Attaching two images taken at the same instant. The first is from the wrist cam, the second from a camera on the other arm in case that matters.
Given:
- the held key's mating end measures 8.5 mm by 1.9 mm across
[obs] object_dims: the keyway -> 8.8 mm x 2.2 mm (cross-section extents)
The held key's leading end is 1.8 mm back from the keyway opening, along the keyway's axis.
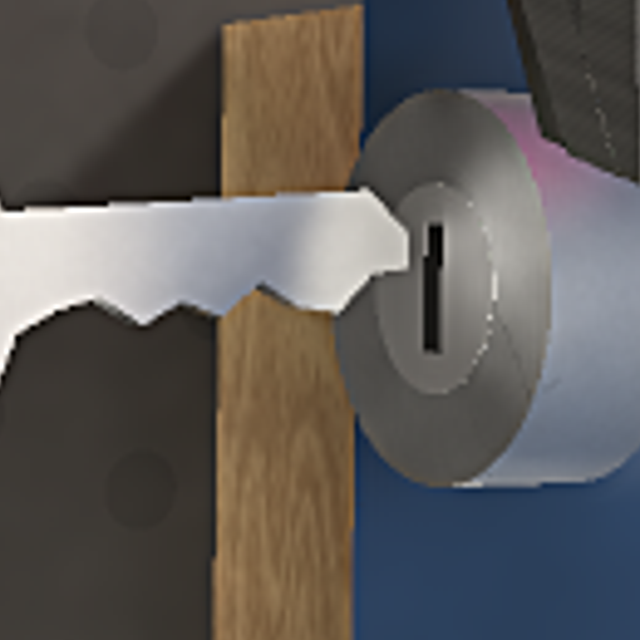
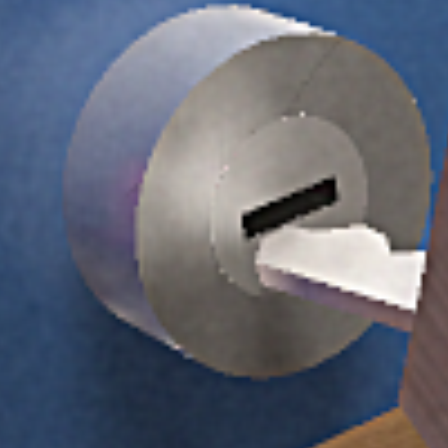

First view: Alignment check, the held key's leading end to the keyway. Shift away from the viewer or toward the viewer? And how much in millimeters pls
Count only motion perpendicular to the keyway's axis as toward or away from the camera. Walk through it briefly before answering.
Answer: The first view: tip at (400, 250), keyway at (432, 288)
The second view: tip at (278, 243), keyway at (290, 207)
Let g be the gap along the axis, d the offset away from the first view's camera, and s the offset downward in the first view
s ≈ -2.6 mm
In the first view it looks 2.2 mm out along the axis: 0.83 g + 0.55 d + 0.01 s = 2.2
In the second view it looks 2.8 mm across the axis (down is positive): 0.75 d - 0.66 s = 2.8
Solving: g = 1.7 mm, d = 1.4 mm
Answer: Toward, 1.4 mm
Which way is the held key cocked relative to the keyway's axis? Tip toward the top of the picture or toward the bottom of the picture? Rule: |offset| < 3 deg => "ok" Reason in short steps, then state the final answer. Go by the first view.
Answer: Tip at (400, 250)
20 mm back along its center line: (148, 268)
If it were straight, that would be at (138, 247)
The difference has a component of 21.1 px toward the bottom of the picture
At about 15.46 px/mm, that's 21.1 / 15.46 = 1.4 mm
Its rear end leans asin(1.4 / 20) = 4° that way, so its tip points toward the top of the picture
Answer: Up
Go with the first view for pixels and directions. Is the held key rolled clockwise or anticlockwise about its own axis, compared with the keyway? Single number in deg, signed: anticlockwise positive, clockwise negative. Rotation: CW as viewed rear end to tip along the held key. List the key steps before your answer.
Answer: Across its tip, its midline runs from (399, 231) to (401, 268)
Matched to the keyway, that would run from (399, 231) to (400, 268)
So it's rolled about 2° anticlockwise
Answer: 2
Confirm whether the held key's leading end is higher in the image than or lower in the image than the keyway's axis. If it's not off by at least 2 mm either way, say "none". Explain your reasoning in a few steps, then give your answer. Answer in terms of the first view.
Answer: Tip at (400, 250), keyway at (432, 288)
Gap along the axis ≈ 1.8 mm
Pushed straight in, it lands at (421, 250)
Its miss has a component of 38.1 px toward the top of the picture
Scale that way ≈ 14.57 px/mm
Offset = 38.1 / 14.57 = 2.6 mm
Answer: Higher
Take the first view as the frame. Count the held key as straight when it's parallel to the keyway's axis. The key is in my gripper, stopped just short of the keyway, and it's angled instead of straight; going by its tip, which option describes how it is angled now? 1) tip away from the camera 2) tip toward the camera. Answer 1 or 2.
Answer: 1
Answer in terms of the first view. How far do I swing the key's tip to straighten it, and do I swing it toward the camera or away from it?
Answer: 4°, toward the camera
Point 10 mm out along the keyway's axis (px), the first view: (306, 288)
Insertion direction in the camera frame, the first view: [0.90, 0.00, 0.43]
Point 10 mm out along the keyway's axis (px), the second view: (367, 241)
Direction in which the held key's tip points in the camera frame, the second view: [-0.64, -0.17, 0.75]
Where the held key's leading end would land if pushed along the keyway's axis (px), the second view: (265, 237)
